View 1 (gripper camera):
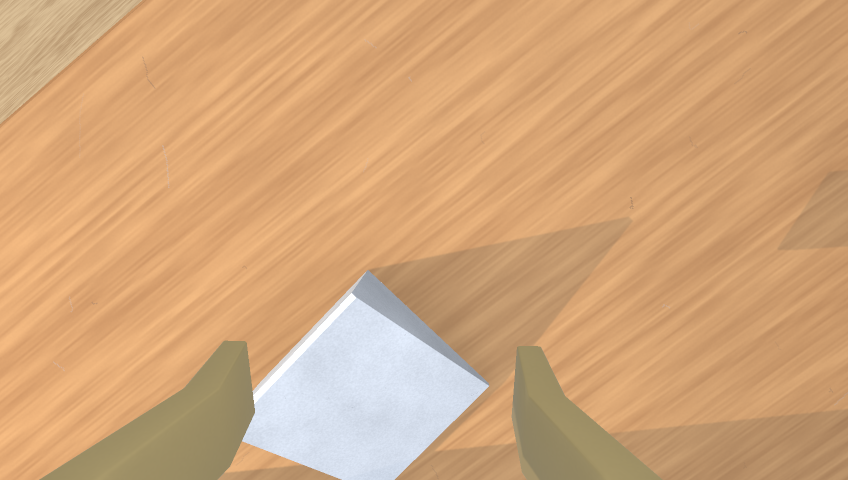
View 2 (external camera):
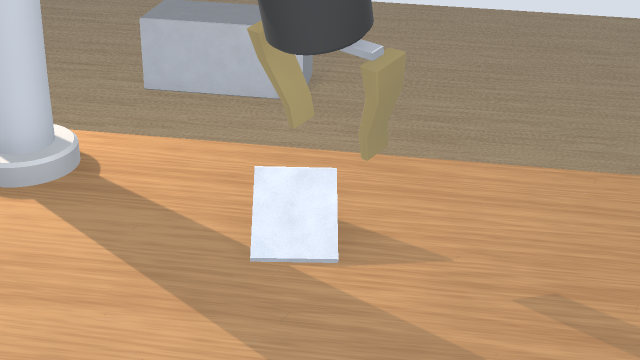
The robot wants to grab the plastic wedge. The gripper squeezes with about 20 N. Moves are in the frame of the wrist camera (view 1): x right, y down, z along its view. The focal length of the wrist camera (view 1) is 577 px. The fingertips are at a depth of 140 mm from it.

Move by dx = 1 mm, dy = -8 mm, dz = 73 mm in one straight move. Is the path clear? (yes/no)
no
